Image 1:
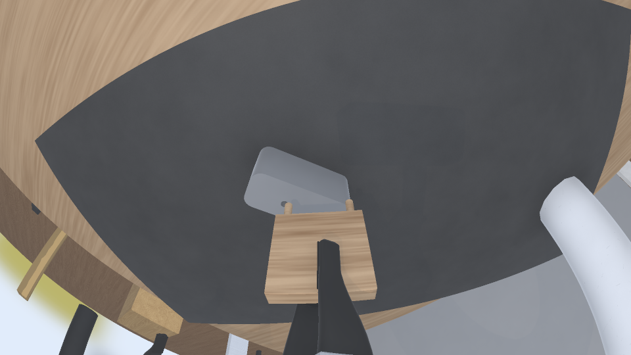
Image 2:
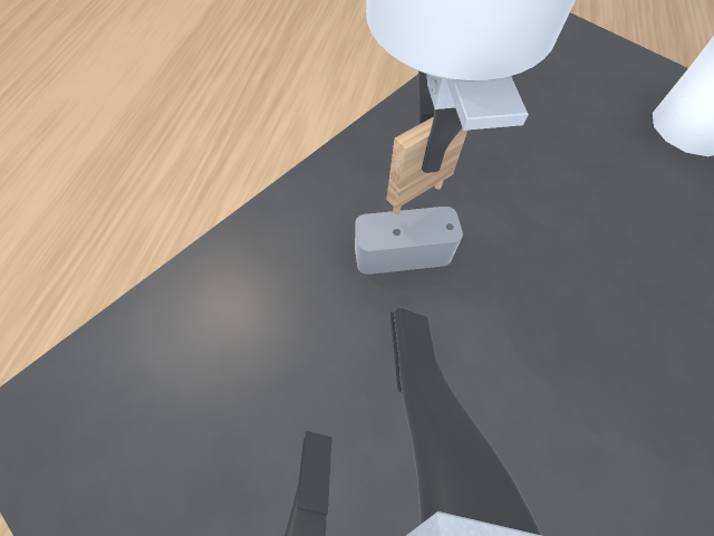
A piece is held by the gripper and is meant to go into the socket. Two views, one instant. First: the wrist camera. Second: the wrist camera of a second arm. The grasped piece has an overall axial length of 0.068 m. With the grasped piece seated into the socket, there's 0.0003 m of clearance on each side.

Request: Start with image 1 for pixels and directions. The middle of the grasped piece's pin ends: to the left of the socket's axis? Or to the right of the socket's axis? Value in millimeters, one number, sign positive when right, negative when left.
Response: 6
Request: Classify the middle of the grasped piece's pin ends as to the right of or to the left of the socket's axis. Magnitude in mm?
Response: Right, 6 mm
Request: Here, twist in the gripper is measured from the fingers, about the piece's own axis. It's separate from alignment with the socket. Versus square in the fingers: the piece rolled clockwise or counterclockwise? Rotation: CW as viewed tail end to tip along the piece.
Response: Counterclockwise
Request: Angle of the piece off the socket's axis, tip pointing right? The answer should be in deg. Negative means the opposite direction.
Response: 0
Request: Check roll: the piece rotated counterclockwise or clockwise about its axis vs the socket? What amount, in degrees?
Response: Counterclockwise, 29 degrees
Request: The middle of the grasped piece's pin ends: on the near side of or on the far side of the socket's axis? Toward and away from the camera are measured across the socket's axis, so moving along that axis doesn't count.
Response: Near side
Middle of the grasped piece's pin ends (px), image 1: (318, 203)
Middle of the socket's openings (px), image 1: (309, 213)
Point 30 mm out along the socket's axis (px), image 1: (309, 245)
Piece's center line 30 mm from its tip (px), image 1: (319, 238)
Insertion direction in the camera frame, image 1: [-0.01, -0.58, 0.82]
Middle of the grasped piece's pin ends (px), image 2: (417, 199)
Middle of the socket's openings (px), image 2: (423, 229)
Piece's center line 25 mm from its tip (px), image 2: (423, 175)
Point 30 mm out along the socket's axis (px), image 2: (431, 203)
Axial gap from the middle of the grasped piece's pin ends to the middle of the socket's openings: 10 mm
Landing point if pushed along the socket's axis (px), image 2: (415, 208)
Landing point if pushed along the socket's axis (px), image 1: (318, 193)
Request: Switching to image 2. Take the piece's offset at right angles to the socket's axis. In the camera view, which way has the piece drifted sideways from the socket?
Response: To the left
